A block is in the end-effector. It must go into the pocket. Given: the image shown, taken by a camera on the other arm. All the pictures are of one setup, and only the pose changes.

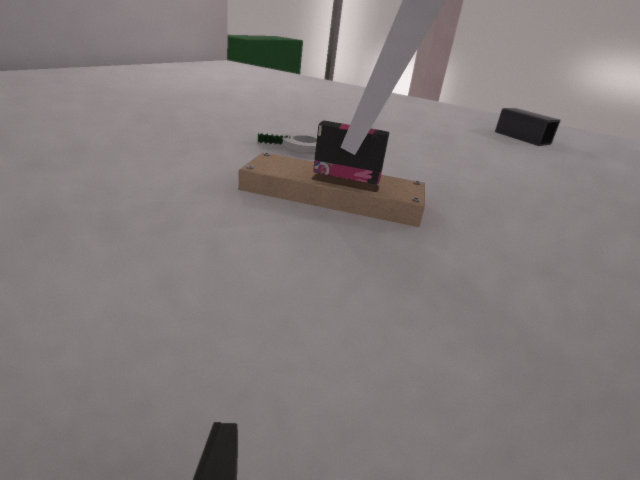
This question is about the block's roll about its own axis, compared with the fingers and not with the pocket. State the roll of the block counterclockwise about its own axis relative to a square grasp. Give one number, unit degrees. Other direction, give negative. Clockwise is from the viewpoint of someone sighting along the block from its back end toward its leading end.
0
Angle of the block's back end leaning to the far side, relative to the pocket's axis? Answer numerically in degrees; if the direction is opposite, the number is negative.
0
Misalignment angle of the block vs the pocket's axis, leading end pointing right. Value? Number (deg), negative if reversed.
0
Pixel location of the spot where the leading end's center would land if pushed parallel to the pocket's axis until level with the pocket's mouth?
(345, 182)
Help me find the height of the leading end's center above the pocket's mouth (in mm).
4.7 mm

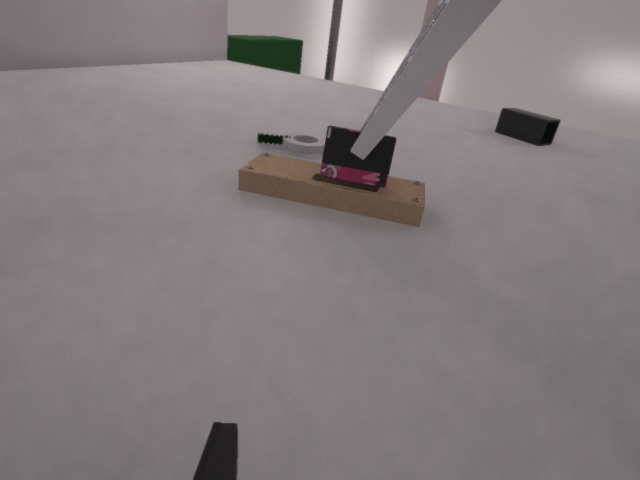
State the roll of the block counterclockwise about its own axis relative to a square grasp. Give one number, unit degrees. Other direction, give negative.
0
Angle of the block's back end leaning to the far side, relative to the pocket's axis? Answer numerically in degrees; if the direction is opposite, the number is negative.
+10
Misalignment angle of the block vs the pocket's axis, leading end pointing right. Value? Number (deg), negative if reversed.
-2
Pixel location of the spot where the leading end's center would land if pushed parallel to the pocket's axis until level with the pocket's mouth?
(352, 183)
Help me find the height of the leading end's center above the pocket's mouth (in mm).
2.3 mm

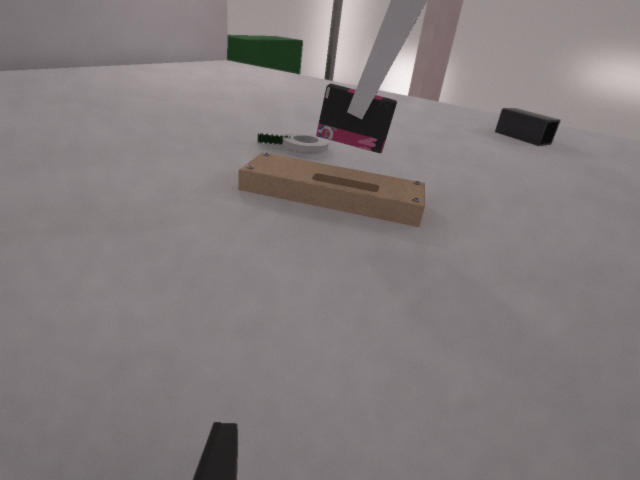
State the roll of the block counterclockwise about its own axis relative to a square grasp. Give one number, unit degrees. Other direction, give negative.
0
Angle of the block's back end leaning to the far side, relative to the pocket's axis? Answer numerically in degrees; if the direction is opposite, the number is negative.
0
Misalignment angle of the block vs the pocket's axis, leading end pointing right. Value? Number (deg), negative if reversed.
-6
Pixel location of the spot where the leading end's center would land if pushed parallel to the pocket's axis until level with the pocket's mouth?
(343, 179)
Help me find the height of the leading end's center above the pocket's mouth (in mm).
24.2 mm

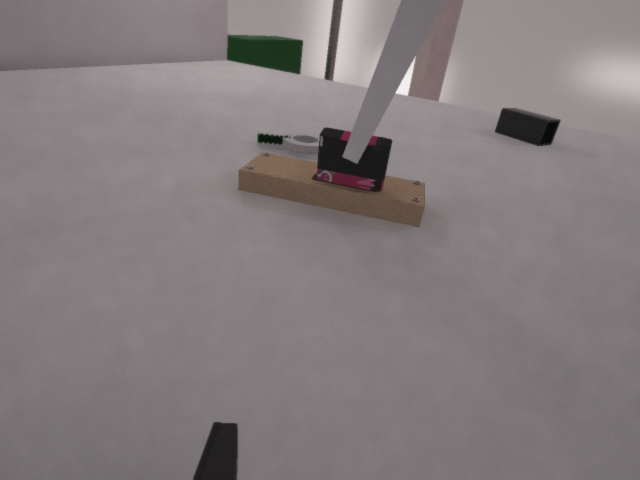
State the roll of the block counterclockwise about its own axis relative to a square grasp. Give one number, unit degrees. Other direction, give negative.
0
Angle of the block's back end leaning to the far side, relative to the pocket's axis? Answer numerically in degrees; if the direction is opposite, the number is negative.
-11
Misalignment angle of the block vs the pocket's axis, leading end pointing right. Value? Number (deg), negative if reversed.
+1
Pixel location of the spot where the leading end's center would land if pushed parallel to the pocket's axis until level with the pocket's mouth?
(349, 183)
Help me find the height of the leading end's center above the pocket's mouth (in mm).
1.6 mm

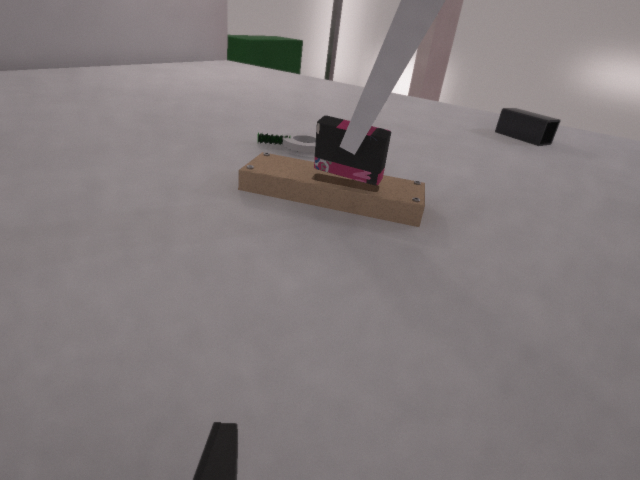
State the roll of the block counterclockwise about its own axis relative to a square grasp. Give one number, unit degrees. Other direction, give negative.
-10
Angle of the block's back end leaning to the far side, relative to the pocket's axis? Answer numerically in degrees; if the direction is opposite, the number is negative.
-10
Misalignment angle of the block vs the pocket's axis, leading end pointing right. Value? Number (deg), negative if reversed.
+2
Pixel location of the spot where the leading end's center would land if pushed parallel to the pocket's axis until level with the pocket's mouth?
(345, 186)
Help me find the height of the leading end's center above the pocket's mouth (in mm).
8.7 mm

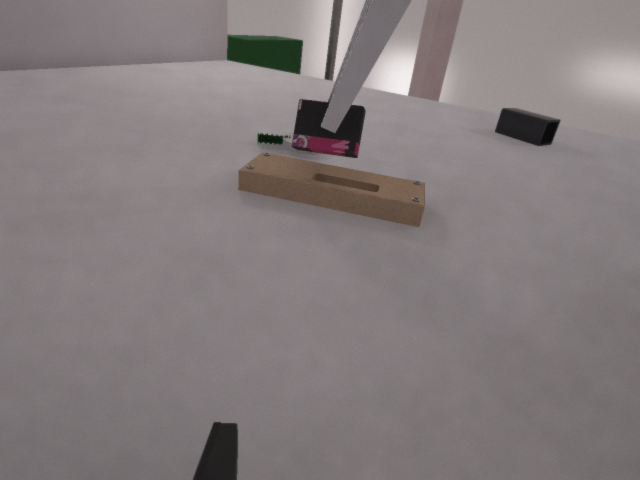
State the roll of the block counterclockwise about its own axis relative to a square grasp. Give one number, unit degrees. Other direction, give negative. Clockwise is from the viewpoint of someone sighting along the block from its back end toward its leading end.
-14
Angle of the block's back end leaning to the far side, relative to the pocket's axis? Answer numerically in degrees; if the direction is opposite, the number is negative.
+25
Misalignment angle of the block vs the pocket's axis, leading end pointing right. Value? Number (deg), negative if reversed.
-2
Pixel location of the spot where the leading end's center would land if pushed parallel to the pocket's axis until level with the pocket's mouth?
(321, 174)
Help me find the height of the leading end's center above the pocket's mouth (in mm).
15.0 mm

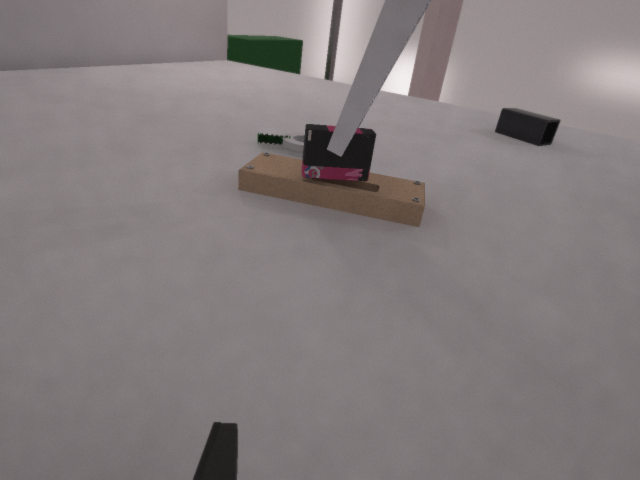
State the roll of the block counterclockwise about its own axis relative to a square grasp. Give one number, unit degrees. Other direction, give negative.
+21
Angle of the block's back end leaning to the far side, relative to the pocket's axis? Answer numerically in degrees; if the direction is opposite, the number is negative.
0
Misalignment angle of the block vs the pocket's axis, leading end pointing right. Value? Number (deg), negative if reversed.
0
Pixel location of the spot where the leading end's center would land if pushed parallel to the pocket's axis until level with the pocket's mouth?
(333, 180)
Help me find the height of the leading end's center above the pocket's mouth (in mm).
3.0 mm

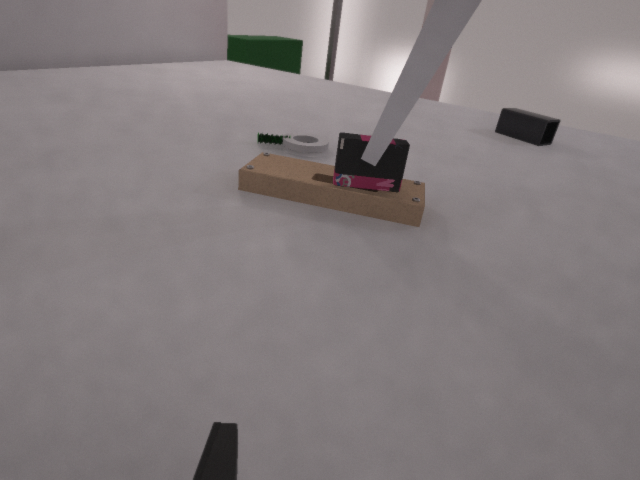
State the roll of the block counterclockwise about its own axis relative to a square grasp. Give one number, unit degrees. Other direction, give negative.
+13
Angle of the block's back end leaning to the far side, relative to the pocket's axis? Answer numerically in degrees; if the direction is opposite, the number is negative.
0
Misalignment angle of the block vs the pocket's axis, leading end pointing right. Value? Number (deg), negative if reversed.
0
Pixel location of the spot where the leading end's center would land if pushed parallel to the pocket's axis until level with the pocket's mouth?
(365, 185)
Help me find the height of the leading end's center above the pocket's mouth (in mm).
0.2 mm
